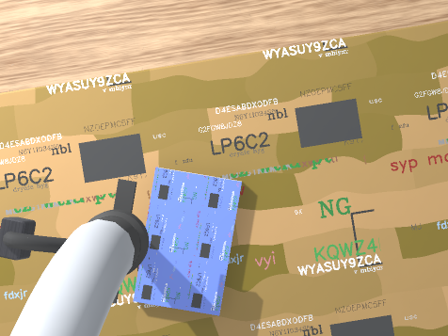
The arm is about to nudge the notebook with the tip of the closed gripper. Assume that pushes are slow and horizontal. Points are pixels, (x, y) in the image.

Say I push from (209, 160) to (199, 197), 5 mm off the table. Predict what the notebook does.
It slides along with almost no turn.
